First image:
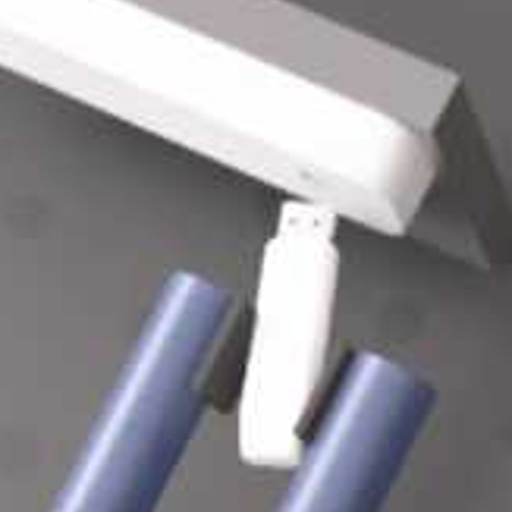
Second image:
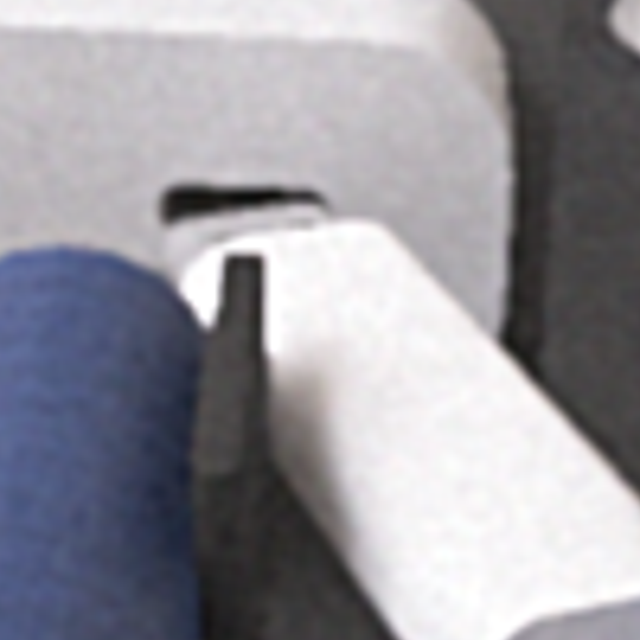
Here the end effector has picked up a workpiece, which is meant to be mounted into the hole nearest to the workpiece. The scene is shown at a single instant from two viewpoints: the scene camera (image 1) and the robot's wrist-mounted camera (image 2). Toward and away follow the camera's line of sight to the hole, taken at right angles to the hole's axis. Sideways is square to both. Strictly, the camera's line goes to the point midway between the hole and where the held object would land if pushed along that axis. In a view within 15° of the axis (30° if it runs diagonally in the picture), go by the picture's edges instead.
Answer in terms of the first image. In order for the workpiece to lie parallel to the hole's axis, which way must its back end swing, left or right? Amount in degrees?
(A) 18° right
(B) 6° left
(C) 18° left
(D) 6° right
C

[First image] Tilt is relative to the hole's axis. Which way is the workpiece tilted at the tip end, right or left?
Left

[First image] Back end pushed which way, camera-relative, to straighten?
Away from the camera.

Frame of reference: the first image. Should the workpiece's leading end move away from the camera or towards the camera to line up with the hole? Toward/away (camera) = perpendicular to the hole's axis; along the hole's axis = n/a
away

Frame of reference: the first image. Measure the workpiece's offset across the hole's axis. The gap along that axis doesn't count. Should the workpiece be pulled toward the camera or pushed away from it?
pushed
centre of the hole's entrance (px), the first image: (322, 183)
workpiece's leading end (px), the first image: (310, 206)
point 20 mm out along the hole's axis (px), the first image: (261, 292)
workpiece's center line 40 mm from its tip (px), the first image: (273, 446)
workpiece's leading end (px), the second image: (245, 234)
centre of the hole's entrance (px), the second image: (243, 210)
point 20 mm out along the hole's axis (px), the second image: (215, 397)
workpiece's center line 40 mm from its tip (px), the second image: (573, 632)
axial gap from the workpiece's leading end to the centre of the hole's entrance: 5 mm
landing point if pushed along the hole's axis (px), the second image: (251, 197)
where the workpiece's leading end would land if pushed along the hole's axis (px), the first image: (323, 182)

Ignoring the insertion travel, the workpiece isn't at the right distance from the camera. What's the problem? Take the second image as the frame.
It's too close to the camera.

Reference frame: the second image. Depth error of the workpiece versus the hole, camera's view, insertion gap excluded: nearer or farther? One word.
nearer
